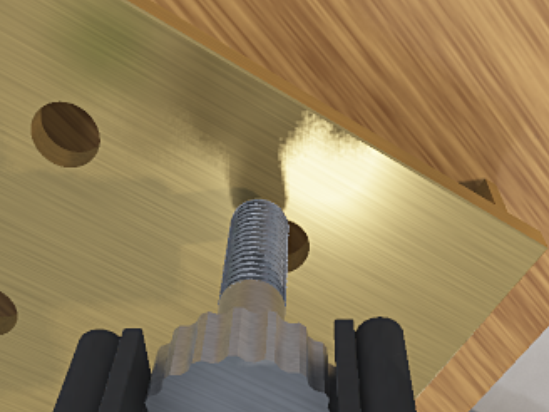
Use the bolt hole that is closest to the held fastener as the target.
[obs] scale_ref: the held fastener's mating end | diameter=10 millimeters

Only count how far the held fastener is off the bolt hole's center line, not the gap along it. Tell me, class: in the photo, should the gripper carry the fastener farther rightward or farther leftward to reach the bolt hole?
It should carry it farther rightward.
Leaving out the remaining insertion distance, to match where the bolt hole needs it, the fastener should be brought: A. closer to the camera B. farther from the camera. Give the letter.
B
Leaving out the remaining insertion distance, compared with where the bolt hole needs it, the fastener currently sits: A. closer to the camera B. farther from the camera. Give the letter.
A
